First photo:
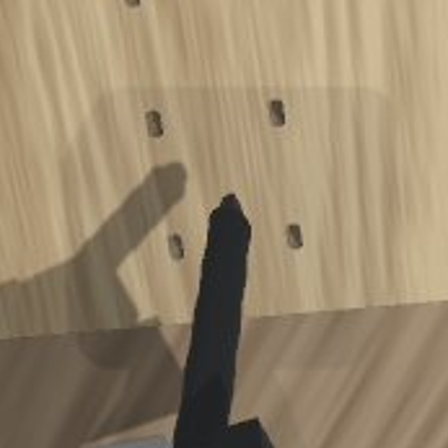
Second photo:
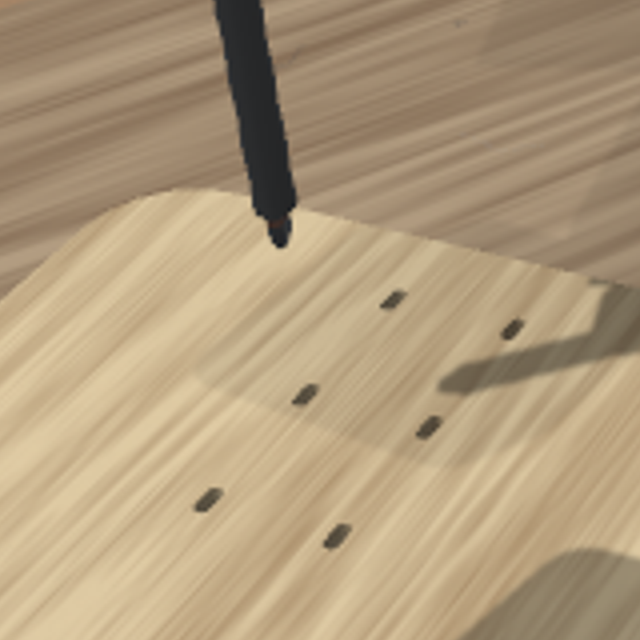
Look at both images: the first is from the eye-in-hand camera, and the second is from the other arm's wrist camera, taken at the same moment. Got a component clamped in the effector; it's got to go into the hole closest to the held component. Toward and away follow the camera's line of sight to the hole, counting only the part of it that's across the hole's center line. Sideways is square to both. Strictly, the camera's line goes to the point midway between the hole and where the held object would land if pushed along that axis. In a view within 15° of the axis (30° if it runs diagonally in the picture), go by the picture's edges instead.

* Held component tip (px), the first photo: (233,201)
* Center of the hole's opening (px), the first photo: (276,112)
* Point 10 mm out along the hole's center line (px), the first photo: (269,151)
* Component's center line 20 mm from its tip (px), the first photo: (216,329)
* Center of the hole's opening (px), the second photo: (305,395)
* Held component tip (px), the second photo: (283,243)
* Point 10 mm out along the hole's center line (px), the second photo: (287,323)
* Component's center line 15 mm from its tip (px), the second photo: (258,114)
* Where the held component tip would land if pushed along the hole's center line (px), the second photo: (323,405)
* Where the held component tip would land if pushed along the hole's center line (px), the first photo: (254,109)
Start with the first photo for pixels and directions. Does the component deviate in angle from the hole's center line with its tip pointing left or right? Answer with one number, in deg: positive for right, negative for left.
-3
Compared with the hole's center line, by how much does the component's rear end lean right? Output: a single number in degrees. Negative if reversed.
3
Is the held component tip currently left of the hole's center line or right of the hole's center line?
Left
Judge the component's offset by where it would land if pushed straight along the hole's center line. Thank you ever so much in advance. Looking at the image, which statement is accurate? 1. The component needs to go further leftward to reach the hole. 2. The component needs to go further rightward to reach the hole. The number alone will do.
2
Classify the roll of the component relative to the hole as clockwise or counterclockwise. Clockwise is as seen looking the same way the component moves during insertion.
Counterclockwise
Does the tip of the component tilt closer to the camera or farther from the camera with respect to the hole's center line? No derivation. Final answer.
Closer
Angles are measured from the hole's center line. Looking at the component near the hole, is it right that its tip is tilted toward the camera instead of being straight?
Yes
